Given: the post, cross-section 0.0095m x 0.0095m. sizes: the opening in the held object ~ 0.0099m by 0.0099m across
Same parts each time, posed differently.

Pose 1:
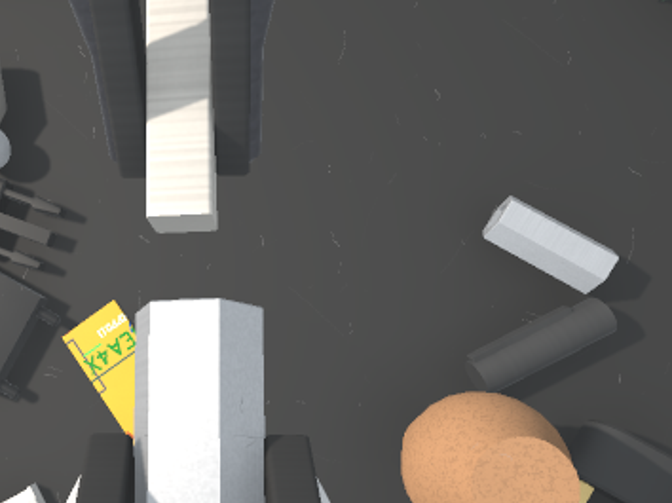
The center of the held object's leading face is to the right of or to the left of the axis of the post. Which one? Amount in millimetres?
Right, 2.2 mm
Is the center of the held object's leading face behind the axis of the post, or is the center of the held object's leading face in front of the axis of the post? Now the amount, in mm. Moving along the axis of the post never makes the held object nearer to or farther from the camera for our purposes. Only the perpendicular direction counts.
Behind, 9.6 mm
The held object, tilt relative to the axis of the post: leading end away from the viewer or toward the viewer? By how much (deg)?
Away, 3°
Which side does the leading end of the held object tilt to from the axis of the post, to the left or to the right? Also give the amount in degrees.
Right, 1°
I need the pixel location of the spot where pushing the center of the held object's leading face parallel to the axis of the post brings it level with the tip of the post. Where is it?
(196, 239)
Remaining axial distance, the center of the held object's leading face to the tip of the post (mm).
11.6 mm

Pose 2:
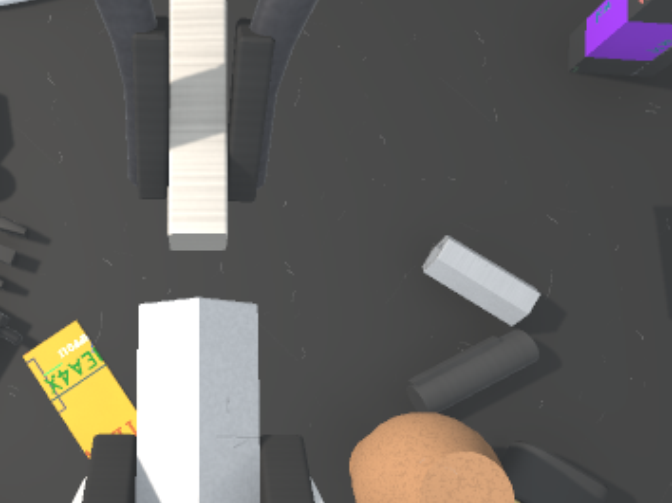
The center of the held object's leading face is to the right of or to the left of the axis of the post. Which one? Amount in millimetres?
0.0 mm
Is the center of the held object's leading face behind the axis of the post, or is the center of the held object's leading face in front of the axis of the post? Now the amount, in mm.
0.0 mm
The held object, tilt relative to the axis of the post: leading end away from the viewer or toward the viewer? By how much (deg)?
0°
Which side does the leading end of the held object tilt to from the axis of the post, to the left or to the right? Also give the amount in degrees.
0°
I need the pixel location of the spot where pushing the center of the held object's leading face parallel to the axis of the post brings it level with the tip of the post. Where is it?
(198, 242)
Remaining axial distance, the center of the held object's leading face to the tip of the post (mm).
11.2 mm

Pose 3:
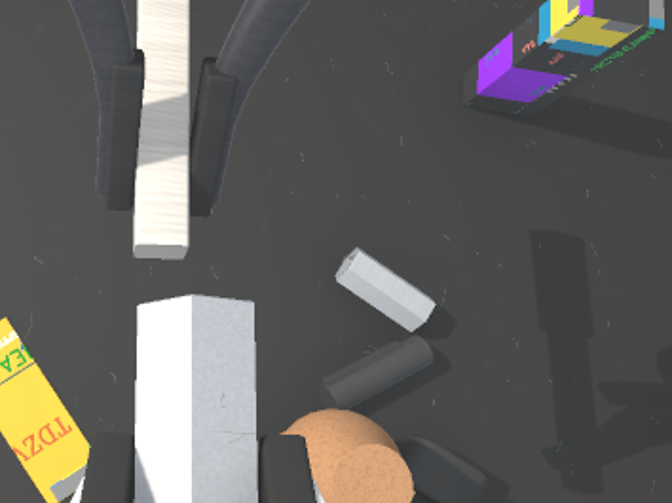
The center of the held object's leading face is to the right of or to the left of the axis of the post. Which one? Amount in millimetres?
Right, 6.6 mm
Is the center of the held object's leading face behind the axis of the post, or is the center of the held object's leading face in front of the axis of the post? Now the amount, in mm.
In front, 9.6 mm
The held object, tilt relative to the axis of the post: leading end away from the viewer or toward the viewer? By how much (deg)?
Away, 4°
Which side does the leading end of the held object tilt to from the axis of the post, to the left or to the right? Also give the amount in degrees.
0°
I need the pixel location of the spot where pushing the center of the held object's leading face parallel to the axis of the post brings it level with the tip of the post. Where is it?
(198, 236)
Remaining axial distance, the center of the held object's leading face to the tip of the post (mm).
12.6 mm

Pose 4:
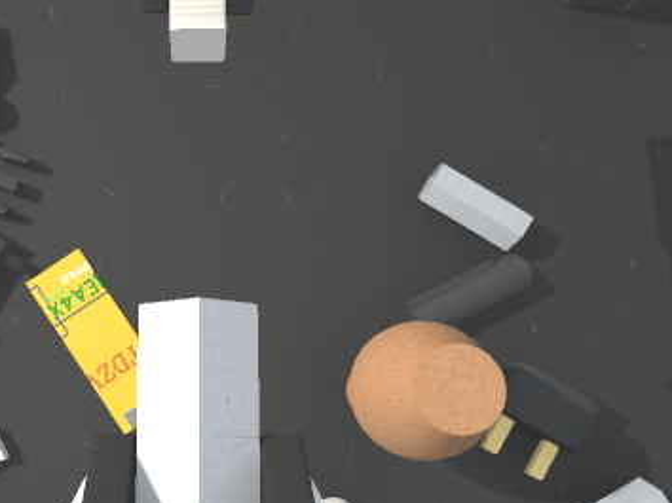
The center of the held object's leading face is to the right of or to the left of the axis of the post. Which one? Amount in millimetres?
0.0 mm
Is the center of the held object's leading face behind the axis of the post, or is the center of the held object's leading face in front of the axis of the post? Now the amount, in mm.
In front, 0.1 mm
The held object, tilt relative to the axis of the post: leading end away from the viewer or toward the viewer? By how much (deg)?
0°
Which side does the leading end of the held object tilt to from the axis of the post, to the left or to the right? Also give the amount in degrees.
0°
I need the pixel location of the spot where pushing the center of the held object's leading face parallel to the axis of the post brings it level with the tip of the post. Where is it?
(197, 45)
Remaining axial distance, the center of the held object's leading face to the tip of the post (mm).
46.5 mm

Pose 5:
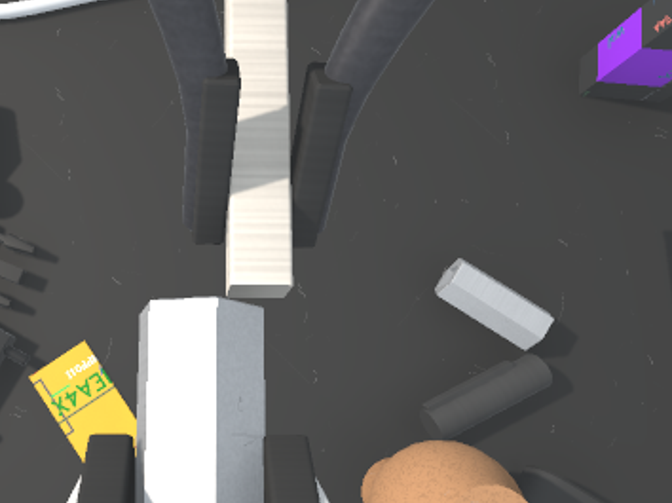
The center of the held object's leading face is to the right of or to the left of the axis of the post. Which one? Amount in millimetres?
Left, 9.3 mm
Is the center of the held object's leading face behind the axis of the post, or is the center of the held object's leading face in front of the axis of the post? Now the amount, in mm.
Behind, 3.5 mm
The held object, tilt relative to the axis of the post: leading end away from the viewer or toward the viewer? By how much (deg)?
Away, 1°
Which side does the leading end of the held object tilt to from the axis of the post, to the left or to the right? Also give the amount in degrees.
0°
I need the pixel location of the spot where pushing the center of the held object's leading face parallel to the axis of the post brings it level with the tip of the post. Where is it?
(199, 296)
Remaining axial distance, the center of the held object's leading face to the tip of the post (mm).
2.2 mm

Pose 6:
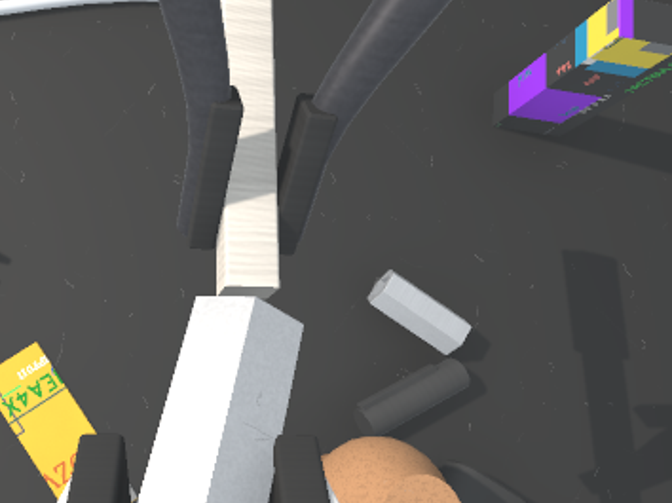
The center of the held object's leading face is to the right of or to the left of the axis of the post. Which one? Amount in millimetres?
Left, 0.4 mm
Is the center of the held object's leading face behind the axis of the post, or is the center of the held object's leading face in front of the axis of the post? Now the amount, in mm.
In front, 1.3 mm
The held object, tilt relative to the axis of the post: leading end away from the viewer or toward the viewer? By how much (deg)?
Away, 16°
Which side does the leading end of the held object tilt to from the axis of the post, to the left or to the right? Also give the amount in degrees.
Right, 13°
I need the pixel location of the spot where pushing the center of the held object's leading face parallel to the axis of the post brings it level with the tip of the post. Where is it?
(244, 291)
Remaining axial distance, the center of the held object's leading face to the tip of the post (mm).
5.4 mm

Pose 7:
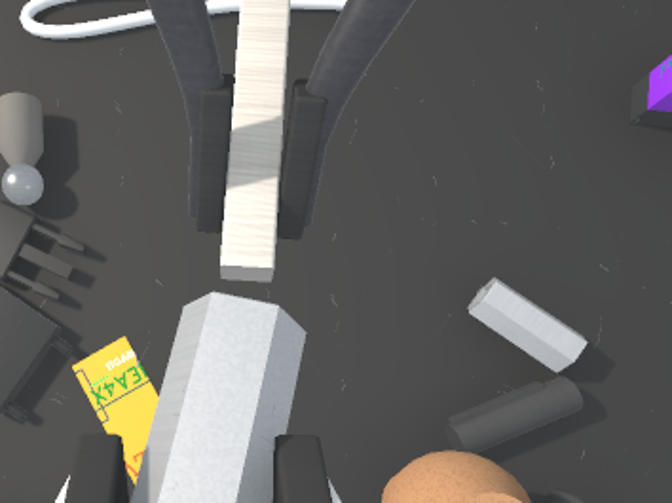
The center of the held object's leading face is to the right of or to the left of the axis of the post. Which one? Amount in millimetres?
Right, 0.2 mm
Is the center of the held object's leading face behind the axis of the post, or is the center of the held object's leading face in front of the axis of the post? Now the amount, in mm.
In front, 6.7 mm
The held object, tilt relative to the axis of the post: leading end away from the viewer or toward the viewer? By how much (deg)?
Away, 8°
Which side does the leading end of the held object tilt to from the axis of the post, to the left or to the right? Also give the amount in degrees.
Right, 9°
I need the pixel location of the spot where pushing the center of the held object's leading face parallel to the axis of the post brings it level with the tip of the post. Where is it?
(248, 263)
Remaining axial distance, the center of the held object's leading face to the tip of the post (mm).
9.5 mm

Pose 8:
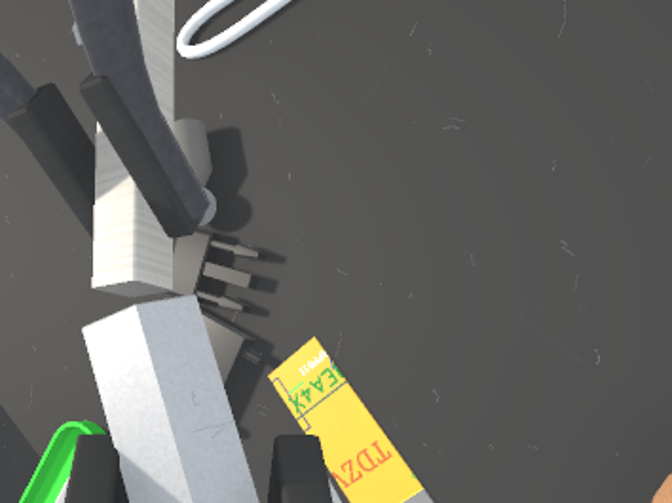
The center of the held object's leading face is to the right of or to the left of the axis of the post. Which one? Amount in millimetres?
Right, 1.5 mm
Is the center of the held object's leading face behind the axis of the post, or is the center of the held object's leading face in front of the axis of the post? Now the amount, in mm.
Behind, 1.8 mm
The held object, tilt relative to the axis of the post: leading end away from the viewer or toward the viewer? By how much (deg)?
Away, 2°
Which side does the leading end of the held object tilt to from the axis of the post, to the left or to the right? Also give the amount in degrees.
Left, 17°
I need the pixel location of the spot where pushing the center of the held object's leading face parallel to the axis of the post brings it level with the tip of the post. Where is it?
(141, 291)
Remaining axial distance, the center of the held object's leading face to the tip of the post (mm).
4.0 mm
